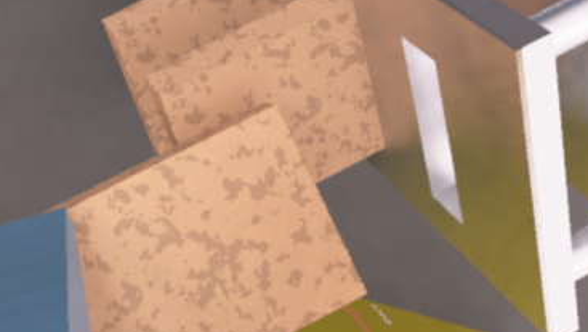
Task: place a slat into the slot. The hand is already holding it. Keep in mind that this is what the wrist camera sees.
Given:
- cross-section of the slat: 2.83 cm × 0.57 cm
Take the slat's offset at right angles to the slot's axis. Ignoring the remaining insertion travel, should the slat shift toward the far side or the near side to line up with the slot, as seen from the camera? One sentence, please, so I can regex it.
It should shift toward the near side.
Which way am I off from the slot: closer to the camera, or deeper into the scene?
Deeper into the scene.
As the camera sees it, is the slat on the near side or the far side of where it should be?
the far side
